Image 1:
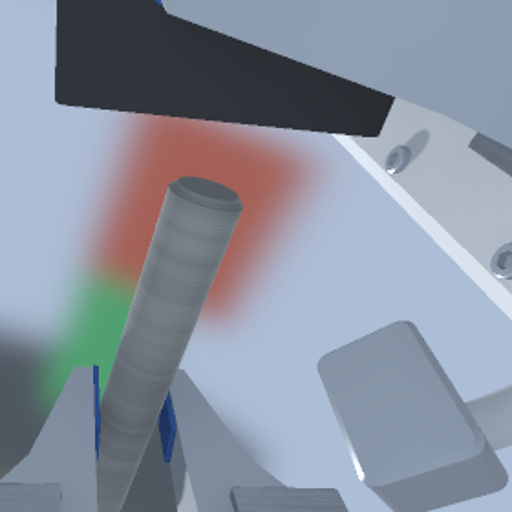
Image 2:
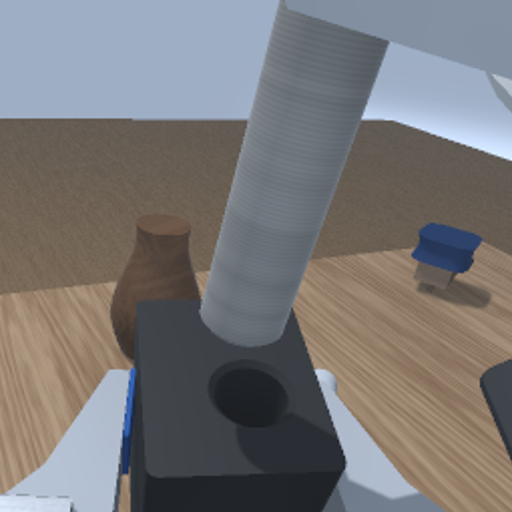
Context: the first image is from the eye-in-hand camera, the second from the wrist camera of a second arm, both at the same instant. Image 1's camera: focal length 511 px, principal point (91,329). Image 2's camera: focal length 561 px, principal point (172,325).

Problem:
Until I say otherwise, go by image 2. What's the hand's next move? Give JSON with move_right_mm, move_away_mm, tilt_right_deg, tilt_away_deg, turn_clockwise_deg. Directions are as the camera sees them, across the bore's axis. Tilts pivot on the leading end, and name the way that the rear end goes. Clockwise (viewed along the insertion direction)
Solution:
{"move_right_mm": 4.4, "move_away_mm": 1.4, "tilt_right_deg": -4, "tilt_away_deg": -10, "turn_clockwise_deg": 0}
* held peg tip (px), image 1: (208,188)
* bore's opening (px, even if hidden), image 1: (237,95)
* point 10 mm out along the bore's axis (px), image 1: (220,167)
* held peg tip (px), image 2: (239,326)
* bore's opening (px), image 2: (252,392)
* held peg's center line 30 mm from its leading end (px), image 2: (303,118)
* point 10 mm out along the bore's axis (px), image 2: (263,351)
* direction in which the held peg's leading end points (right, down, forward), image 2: [-0.18, 0.80, 0.57]
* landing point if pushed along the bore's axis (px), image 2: (224,391)
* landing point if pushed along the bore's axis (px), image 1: (232,85)
